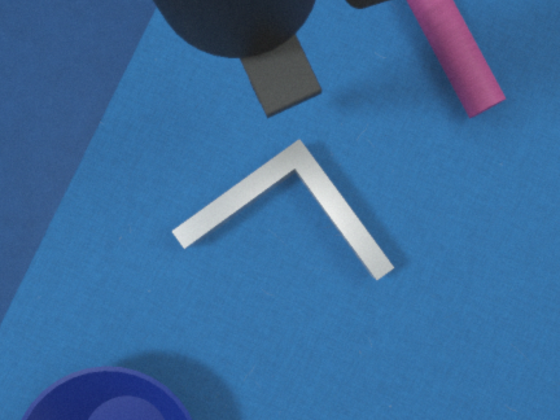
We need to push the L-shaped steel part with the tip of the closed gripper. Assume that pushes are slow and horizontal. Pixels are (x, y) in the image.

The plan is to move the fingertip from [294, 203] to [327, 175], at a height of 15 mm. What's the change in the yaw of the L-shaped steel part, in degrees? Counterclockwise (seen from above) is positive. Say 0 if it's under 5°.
0
